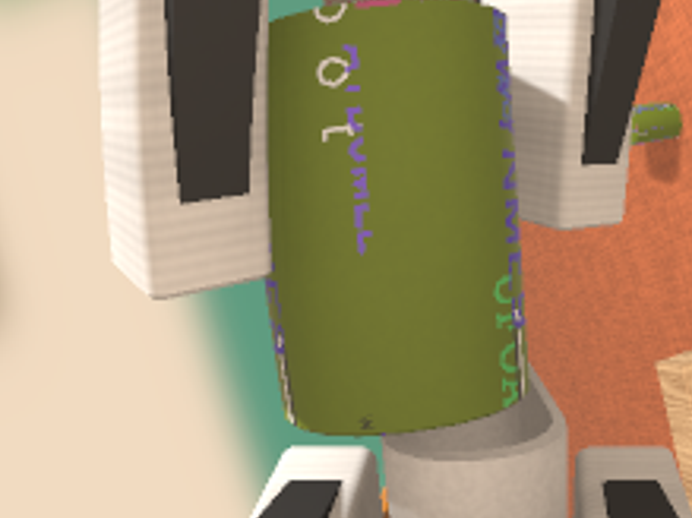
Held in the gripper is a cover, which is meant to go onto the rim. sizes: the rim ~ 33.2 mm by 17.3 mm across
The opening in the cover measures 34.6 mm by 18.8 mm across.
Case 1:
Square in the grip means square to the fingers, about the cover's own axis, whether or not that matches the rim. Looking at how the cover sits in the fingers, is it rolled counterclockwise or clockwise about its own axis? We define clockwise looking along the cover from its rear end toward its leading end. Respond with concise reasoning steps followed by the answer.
Across its leading end, its midline runs from (296, 387) to (515, 362)
Square in the fingers, that would run from (306, 402) to (491, 351)
So it's rolled about 32° clockwise
So: Clockwise

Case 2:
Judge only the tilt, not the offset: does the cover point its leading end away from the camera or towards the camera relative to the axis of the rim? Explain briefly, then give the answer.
If it were straight, the cover would be seen about 72° from end-on
It's seen about 76° from end-on
Its rear end leans 76 - 72 = 4° away from the camera, so its leading end points towards the camera
So: Towards

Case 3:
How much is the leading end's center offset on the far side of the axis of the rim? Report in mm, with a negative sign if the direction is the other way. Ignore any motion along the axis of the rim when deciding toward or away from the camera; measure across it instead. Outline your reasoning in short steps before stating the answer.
Leading end at (405, 374), rim at (463, 393)
Gap along the axis ≈ 1.6 mm
Pushed straight on, it lands at (406, 389)
Its miss has a component of 8.7 px away from the camera
Scale that way ≈ 3.16 px/mm
Offset = 8.7 / 3.16 = 2.8 mm
So: 2.8

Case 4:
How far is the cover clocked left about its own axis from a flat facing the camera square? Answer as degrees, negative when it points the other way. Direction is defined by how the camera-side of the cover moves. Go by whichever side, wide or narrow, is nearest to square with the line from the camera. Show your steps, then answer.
Across its leading end, its midline runs from (296, 387) to (515, 362)
Square to the camera, that would run from (296, 388) to (514, 362)
So it's rolled about 1° left
So: 1
